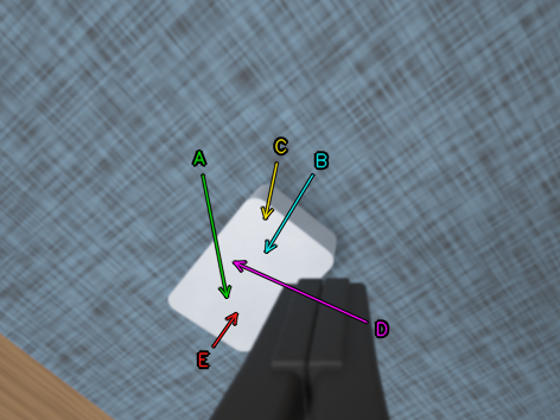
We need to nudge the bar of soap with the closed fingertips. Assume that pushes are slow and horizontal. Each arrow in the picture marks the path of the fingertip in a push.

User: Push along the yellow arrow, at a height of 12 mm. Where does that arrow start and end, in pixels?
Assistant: From (276, 163) to (265, 218)

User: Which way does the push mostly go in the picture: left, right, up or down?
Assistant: down

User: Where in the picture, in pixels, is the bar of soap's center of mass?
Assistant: (255, 270)

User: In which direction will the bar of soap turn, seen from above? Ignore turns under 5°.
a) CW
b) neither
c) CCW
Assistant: b
